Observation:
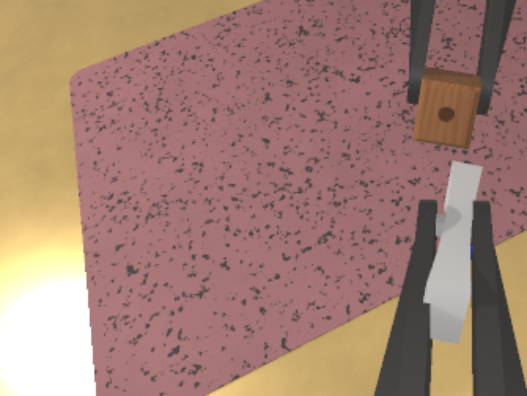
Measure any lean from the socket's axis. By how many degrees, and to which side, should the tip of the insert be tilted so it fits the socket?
5° to the left

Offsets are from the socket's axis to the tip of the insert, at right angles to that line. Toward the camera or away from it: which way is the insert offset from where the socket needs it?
Away

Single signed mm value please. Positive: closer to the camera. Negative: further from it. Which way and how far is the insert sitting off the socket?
-15.5

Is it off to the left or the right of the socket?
right
